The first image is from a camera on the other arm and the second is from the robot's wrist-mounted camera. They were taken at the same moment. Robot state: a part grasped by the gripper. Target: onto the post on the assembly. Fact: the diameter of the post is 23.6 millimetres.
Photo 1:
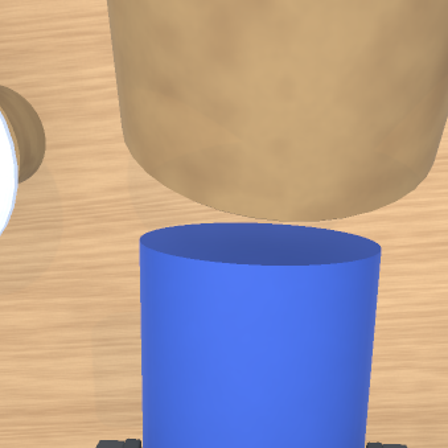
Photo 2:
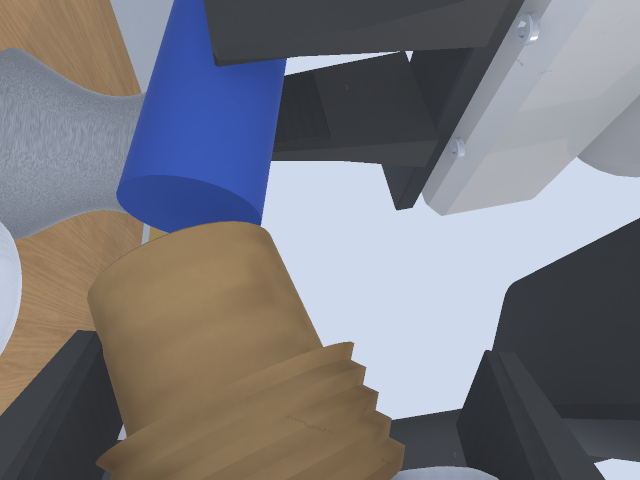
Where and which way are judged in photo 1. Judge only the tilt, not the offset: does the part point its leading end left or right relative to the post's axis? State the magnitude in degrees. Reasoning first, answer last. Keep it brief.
Leading end at (281, 126)
10 mm back along its center line: (291, 15)
If it were straight, that would be at (286, 7)
The difference has a component of 4.2 px right
At about 11.88 px/mm, that's 4.2 / 11.88 = 0.4 mm
Its tail end leans asin(0.4 / 10) = 2° that way, so its leading end points left
So: 2 deg left
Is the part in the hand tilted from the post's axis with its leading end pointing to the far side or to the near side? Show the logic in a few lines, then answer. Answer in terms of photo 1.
If it were straight, the part would be seen about 90° from end-on
It's seen about 60° from end-on
Its tail end leans 90 - 60 = 30° to the near side, so its leading end points to the far side
So: Far side
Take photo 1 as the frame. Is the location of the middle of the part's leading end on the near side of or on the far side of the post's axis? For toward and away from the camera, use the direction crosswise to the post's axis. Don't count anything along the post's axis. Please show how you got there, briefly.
Photo 1: leading end at (281, 126), post at (261, 240)
Photo 2: leading end at (186, 272), post at (190, 212)
Let g be the gap along the axis, d the offset away from photo 1's camera, and s the offset to the right in photo 1
s ≈ 1.5 mm
In photo 1 it looks 10.5 mm out along the axis: 0.99 g + 0.17 d = 10.5
In photo 2 it looks 1.3 mm across the axis (right is positive): -0.97 d - 0.24 s = 1.3
Solving: g = 10.9 mm, d = -1.7 mm
So: Near side
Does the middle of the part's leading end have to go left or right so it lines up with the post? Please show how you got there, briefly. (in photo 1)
Leading end at (281, 126), post at (261, 240)
Gap along the axis ≈ 11.0 mm
Pushed straight on, it lands at (276, 243)
Its miss has a component of 15.1 px right
Scale that way ≈ 10.21 px/mm
Offset = 15.1 / 10.21 = 1.5 mm
So: Left
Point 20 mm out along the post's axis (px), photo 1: (269, 22)
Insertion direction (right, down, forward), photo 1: [-0.05, 0.96, 0.26]
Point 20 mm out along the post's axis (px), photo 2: (164, 331)
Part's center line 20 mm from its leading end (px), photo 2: (233, 395)
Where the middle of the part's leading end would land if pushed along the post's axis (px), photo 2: (199, 209)
